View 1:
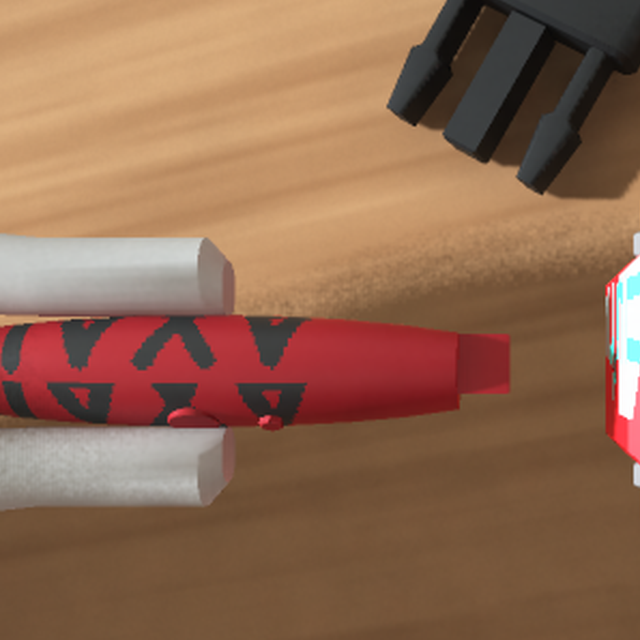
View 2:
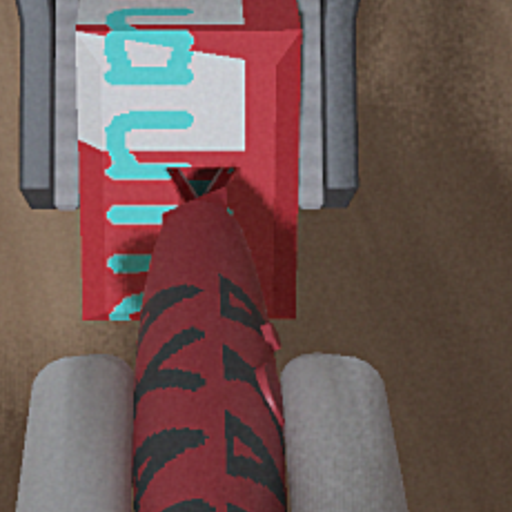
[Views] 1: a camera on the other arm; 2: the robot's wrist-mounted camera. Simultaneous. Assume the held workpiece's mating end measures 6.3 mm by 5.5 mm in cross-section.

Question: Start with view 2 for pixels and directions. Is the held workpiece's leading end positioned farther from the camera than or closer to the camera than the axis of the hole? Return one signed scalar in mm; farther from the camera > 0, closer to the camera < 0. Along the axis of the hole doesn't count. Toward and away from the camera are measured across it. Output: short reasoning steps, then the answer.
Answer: View 2: tip at (202, 215), hole at (200, 187)
View 1: tip at (510, 371), hole at (615, 370)
Let g be the gap along the axis, d the offset away from view 2's camera, and s the offset to the right in view 2
s ≈ 0.1 mm
In view 2 it looks 2.4 mm out along the axis: 0.48 g + 0.88 d = 2.4
In view 1 it looks 10.2 mm out along the axis: 1.0 g + 0.08 d = 10.2
Solving: g = 10.4 mm, d = -3.0 mm
Final answer: -3.0
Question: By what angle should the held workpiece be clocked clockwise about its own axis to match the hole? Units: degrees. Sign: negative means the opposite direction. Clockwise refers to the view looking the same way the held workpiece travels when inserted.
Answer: 25
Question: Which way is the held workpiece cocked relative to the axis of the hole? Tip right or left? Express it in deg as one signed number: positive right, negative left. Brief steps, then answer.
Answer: Tip at (202, 215)
30 mm back along its center line: (208, 422)
If it were straight, that would be at (208, 422)
The difference has a component of 0.0 px left
At about 13.85 px/mm, that's 0.0 / 13.85 = 0.0 mm
Its rear end leans asin(0.0 / 30) = 0° that way
Final answer: 0
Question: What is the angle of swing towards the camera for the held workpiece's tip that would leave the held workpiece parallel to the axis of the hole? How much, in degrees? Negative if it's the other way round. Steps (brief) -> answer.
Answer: If it were straight, the held workpiece would be seen about 29° from end-on
It's seen about 29° from end-on
Its rear end leans 29 - 29 = 0°
Final answer: 0
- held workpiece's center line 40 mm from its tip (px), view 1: (96, 371)
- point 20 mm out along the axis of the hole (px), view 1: (414, 370)
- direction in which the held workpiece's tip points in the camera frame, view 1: [1.00, 0.00, 0.01]
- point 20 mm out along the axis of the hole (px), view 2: (203, 303)
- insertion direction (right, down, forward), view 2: [0.01, -0.33, 0.95]
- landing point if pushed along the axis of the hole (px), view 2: (200, 159)
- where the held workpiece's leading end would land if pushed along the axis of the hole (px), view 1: (618, 371)
